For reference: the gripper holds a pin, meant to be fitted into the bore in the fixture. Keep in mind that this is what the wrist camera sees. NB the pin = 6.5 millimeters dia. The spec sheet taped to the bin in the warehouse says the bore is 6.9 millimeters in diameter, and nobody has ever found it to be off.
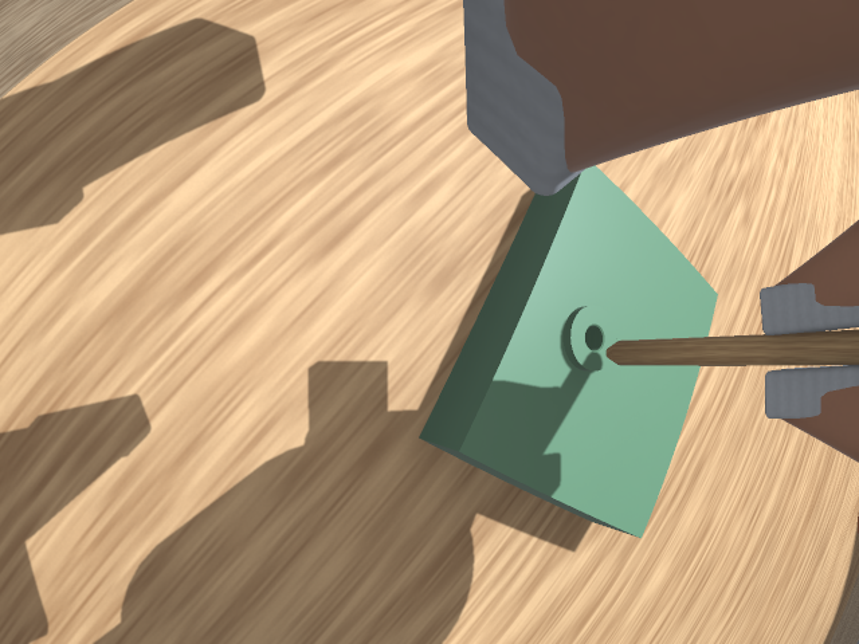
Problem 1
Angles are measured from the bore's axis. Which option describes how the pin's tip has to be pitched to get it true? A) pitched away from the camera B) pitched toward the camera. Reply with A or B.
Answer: A
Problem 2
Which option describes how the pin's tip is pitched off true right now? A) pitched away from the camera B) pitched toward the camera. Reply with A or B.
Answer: B
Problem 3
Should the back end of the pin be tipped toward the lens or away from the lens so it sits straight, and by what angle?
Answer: Toward the lens, 3°
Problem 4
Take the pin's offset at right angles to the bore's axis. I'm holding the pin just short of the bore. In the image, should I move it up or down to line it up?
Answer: up
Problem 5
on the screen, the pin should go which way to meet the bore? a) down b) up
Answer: b
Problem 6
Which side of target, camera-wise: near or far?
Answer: Far.
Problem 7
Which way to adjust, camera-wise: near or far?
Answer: Near.
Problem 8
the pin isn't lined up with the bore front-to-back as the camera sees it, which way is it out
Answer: back, away from the camera
